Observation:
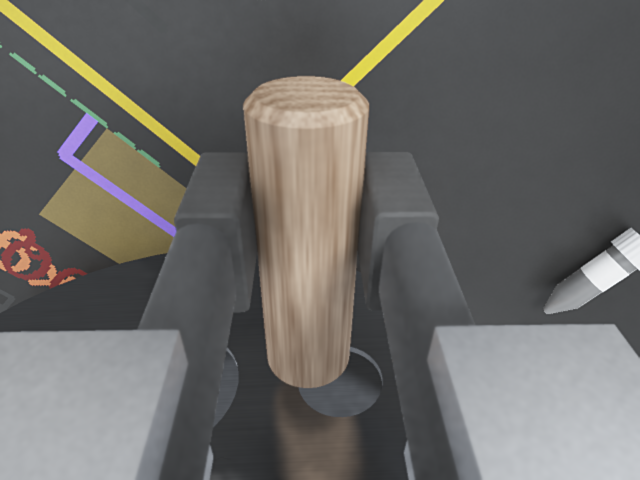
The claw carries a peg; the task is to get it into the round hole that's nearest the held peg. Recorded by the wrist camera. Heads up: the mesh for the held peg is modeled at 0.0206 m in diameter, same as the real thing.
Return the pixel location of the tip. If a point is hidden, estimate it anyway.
[308, 356]
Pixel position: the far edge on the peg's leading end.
[308, 331]
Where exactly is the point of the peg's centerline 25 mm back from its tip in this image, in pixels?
[307, 284]
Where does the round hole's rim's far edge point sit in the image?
[337, 345]
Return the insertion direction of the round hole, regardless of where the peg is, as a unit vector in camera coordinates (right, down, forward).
[0.04, 0.81, 0.59]
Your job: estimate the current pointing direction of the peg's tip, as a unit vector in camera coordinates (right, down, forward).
[-0.01, 0.80, 0.60]
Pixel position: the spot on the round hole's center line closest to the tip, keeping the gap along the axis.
[339, 358]
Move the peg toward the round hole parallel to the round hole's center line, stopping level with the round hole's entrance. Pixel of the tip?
[310, 376]
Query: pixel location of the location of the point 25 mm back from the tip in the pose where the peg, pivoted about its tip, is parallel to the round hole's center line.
[302, 283]
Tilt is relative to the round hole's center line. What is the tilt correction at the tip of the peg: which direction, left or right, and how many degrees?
Right, 3°
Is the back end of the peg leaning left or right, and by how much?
Right, 3°
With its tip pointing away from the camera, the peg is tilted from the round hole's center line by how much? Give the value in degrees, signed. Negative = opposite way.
+1
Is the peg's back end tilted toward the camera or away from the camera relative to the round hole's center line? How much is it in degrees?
1 degree toward
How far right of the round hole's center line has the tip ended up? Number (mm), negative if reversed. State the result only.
-7.9
